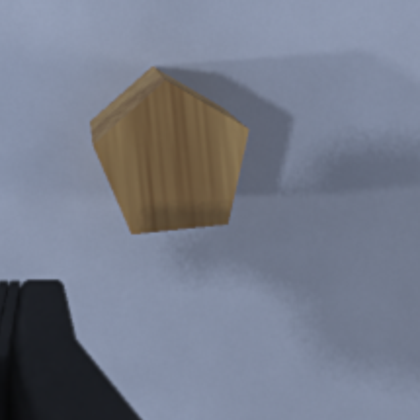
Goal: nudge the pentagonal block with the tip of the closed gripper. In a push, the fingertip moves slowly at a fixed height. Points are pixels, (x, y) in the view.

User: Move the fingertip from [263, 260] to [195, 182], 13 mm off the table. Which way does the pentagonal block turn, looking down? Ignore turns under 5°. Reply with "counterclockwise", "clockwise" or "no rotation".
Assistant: no rotation
